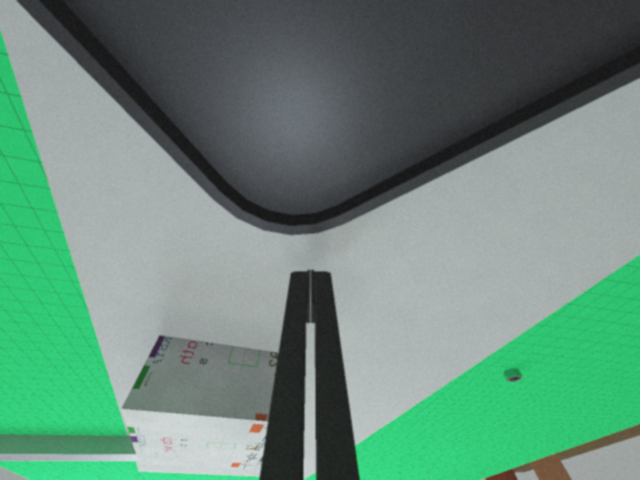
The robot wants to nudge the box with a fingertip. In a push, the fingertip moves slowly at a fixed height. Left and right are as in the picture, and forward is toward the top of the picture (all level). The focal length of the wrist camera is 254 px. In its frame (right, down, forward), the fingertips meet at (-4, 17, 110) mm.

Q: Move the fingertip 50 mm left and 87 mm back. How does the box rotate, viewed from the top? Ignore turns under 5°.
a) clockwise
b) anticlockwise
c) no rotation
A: c
